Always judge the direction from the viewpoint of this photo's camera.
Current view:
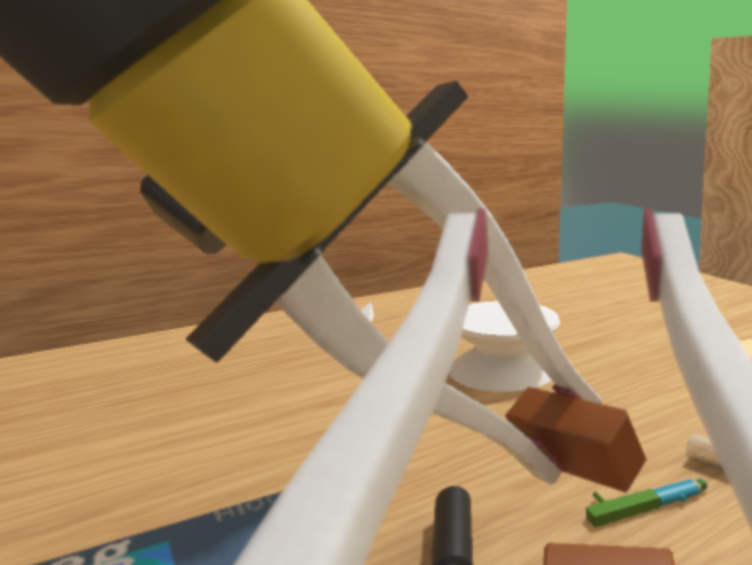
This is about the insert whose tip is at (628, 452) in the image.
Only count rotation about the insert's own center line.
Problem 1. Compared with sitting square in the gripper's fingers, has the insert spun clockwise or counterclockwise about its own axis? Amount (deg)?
clockwise, 14°
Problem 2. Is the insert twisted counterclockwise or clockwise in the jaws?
clockwise
